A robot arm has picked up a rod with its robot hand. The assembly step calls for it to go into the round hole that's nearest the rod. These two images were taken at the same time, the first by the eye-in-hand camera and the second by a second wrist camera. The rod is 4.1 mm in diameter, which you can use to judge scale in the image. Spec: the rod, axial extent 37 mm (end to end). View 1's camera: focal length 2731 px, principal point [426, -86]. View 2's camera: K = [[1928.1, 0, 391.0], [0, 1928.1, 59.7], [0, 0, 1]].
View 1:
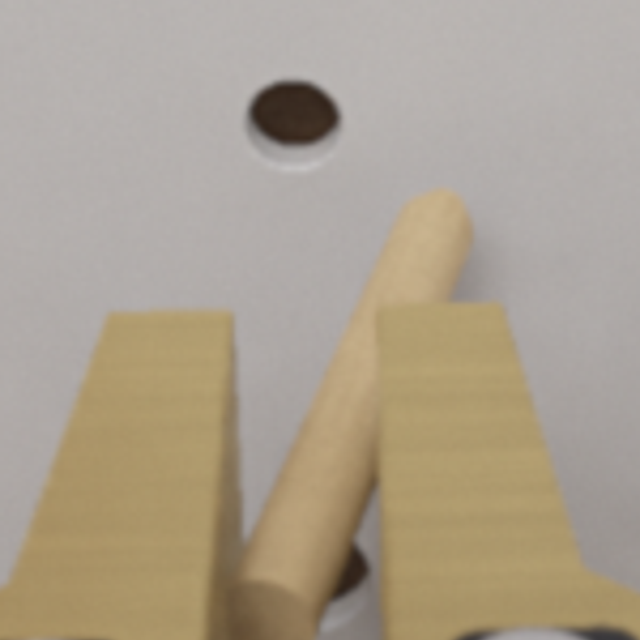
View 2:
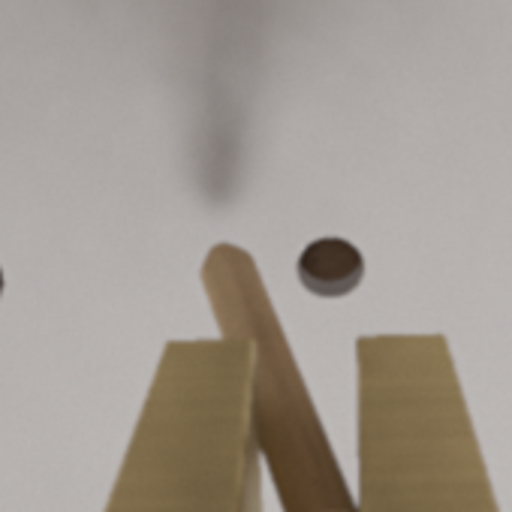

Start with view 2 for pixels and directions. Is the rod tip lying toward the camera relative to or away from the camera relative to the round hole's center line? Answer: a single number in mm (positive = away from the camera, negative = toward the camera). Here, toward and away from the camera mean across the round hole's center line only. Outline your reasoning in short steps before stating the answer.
View 2: tip at [222, 256], round hole at [330, 267]
View 1: tip at [444, 208], round hole at [293, 125]
Let g be the gap along the axis, d the offset away from view 2's camera, and s the offset to the right in view 2
s ≈ -8.1 mm
In view 2 it looks -1.3 mm out along the axis: 0.46 g + 0.89 d + 0.05 s = -1.3
In view 1 it looks 3.4 mm out along the axis: 0.43 g - 0.9 d + 0.09 s = 3.4
Solving: g = 3.6 mm, d = -2.9 mm
Answer: -2.9
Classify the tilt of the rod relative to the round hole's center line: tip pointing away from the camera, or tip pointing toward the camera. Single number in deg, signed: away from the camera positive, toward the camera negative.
1
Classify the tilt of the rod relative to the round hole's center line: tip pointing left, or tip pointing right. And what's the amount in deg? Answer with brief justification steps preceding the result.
Tip at [222, 256]
30 mm back along its center line: [307, 477]
If it were straight, that would be at [208, 489]
The difference has a component of 98.7 px right
At about 16.95 px/mm, that's 98.7 / 16.95 = 5.8 mm
Its tail end leans asin(5.8 / 30) = 11° that way, so its tip points left
Answer: Left, 11 degrees
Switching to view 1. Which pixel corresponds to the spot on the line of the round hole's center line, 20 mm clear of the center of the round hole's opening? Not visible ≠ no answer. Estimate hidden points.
[271, 308]
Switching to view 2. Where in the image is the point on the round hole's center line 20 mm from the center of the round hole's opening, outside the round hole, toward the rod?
[338, 406]
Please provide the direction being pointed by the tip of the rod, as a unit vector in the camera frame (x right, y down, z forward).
[-0.25, -0.35, 0.91]
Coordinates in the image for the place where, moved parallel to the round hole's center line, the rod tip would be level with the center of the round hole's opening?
[223, 234]
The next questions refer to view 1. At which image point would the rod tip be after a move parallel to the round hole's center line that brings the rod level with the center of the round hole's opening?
[444, 177]
